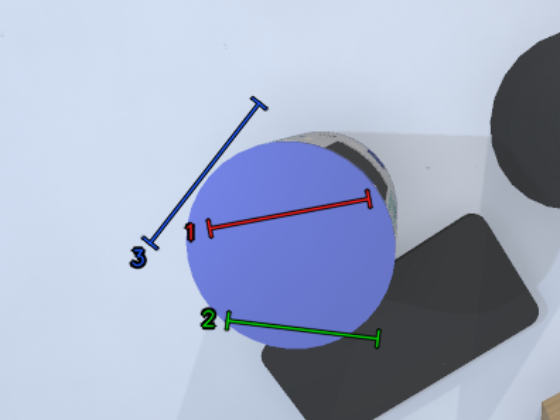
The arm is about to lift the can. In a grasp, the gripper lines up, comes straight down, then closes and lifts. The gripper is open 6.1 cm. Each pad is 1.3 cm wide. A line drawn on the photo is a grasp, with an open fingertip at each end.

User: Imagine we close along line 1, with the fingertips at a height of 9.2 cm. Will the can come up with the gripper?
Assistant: No.
